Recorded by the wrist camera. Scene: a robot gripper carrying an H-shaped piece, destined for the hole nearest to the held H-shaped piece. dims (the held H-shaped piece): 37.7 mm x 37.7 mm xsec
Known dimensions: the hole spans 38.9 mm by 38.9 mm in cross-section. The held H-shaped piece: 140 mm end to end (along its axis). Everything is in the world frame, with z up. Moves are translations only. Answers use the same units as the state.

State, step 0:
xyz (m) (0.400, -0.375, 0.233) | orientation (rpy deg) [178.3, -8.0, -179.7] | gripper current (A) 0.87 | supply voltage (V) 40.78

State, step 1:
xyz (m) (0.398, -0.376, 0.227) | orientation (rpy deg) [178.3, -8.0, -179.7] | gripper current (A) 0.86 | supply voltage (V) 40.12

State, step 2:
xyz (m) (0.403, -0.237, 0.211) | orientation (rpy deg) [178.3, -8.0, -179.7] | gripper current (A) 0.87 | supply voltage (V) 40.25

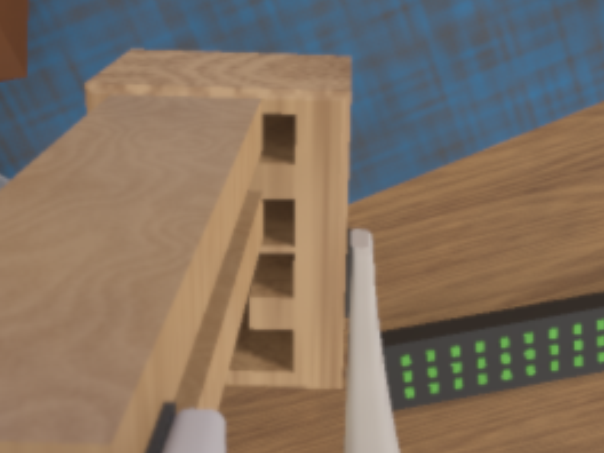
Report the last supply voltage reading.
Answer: 40.25 V

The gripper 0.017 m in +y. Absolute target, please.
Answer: (0.403, -0.220, 0.211)

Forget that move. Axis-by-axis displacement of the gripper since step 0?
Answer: (0.003, 0.138, -0.022)

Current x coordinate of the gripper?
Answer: 0.403 m
